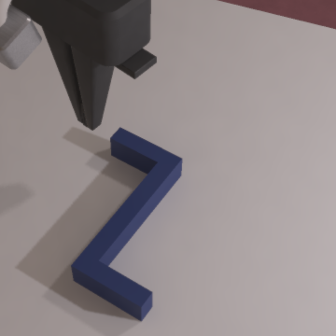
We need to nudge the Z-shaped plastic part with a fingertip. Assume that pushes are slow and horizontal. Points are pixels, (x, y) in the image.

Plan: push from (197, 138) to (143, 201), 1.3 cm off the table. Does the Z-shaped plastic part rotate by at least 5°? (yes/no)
no
